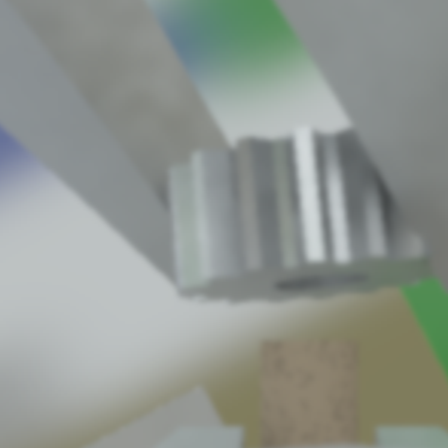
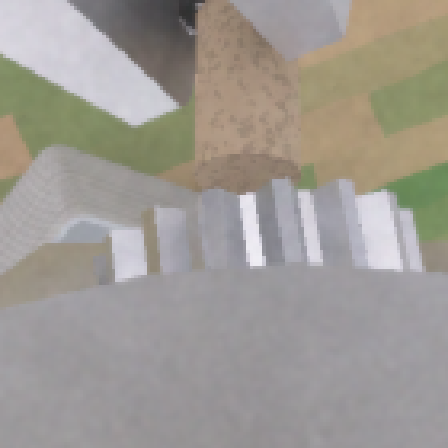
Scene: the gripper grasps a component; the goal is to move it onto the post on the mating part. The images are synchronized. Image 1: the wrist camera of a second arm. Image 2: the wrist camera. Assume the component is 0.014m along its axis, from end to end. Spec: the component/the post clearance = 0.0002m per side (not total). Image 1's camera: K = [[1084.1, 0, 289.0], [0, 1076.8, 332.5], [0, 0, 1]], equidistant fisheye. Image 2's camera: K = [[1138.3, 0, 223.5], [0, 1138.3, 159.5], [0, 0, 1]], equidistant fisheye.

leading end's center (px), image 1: [320, 282]
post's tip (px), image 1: [309, 340]
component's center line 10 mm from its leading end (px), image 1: [311, 197]
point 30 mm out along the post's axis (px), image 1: [309, 79]
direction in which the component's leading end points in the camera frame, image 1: [0.10, 0.99, -0.09]
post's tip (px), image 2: [247, 176]
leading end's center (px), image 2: [254, 247]
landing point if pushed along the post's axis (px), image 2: [253, 187]
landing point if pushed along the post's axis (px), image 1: [320, 340]
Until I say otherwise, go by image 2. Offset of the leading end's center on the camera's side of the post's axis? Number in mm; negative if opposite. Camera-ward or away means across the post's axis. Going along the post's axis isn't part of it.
-2.7
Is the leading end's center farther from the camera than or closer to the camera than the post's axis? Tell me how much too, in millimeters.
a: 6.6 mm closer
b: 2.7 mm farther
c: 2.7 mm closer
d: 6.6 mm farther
b
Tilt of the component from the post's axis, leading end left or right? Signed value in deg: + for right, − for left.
-8
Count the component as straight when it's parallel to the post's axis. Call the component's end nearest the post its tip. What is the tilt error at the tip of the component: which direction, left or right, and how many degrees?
Left, 8°
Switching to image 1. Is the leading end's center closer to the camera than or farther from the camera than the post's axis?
farther
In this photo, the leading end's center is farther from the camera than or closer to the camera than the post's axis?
farther
